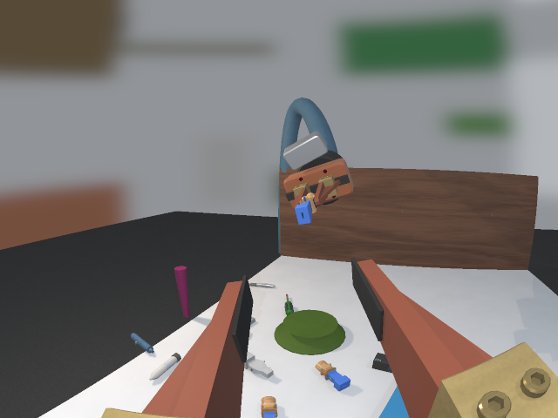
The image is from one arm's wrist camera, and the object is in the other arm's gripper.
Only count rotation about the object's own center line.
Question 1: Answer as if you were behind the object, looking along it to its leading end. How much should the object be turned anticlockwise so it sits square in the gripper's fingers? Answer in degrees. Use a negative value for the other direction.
-7
